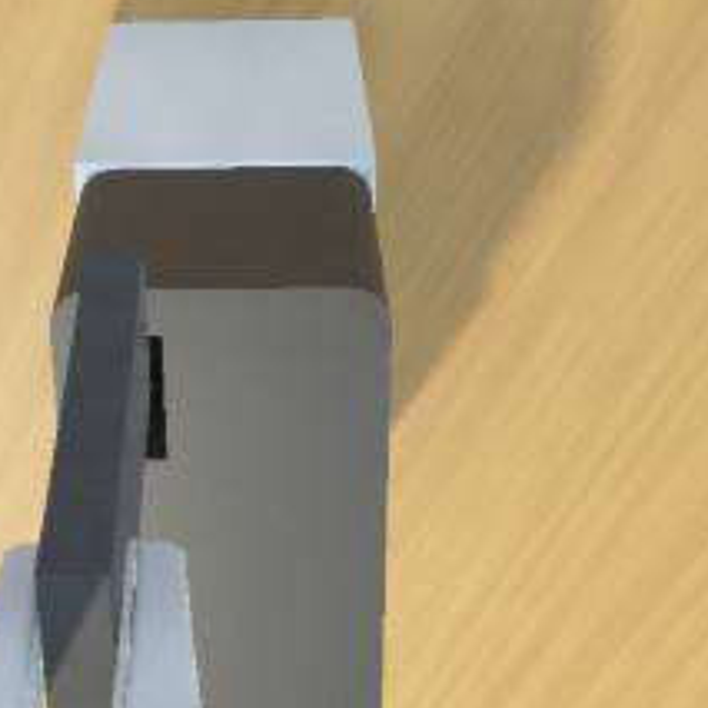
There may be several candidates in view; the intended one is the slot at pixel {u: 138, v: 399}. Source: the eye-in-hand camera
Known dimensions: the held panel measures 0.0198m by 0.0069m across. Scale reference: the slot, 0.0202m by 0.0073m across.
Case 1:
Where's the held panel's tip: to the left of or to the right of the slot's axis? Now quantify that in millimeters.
3.8 mm left
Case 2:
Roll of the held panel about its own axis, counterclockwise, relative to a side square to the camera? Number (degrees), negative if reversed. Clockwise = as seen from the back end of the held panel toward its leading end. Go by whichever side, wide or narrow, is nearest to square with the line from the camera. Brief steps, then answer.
Across its leading end, its midline runs from (91, 320) to (147, 319)
Square to the camera, that would run from (91, 317) to (147, 323)
So it's rolled about 9° counterclockwise
=> 9
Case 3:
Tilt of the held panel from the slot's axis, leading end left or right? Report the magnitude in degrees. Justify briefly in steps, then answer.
Leading end at (119, 320)
50 mm back along its center line: (87, 592)
If it were straight, that would be at (79, 574)
The difference has a component of 10.0 px right
At about 10.35 px/mm, that's 10.0 / 10.35 = 1.0 mm
Its back end leans asin(1.0 / 50) = 1° that way, so its leading end points left
=> 1 deg left
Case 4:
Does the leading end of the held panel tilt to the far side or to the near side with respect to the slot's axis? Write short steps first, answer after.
Leading end at (119, 320)
50 mm back along its center line: (87, 592)
If it were straight, that would be at (79, 574)
The difference has a component of 16.9 px to the far side
At about 8.26 px/mm, that's 16.9 / 8.26 = 2.0 mm
Its back end leans asin(2.0 / 50) = 2° that way, so its leading end points to the near side
=> near side
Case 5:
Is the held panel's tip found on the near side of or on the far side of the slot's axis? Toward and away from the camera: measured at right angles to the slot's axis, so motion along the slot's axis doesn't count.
near side
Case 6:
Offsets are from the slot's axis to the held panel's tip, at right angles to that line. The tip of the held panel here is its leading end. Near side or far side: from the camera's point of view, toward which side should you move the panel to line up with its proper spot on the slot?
Far side
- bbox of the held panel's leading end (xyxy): [86, 250, 150, 387]
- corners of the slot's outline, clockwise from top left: (107, 335), (161, 334), (167, 460), (115, 461)
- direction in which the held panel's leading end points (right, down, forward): [0.01, -0.48, 0.88]
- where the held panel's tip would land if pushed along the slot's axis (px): (126, 272)
